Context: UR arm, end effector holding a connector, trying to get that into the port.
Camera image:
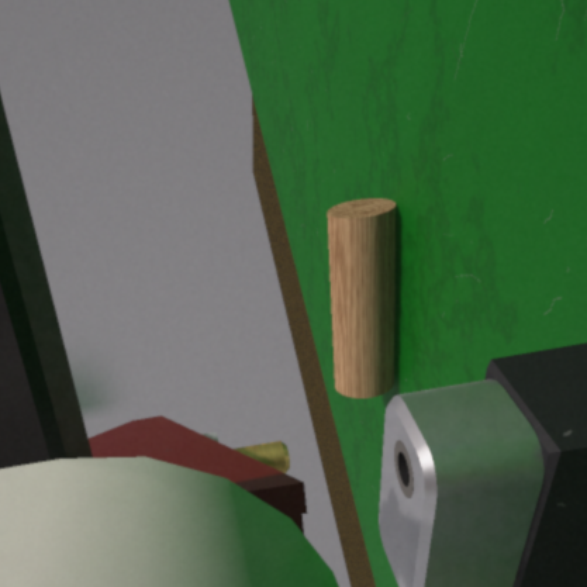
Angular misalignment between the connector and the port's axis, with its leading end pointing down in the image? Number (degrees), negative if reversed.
0

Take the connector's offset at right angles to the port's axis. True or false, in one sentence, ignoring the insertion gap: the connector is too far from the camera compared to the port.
False, it is not too far from the camera.

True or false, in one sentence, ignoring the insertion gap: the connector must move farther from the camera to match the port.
True, it must move farther from the camera.
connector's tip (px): (287,456)
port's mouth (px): (403,469)
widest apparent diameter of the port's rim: 36 px
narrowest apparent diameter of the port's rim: 10 px
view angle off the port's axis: 75 deg
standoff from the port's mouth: 18.6 mm
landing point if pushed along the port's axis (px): (401,437)
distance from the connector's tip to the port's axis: 5.5 mm
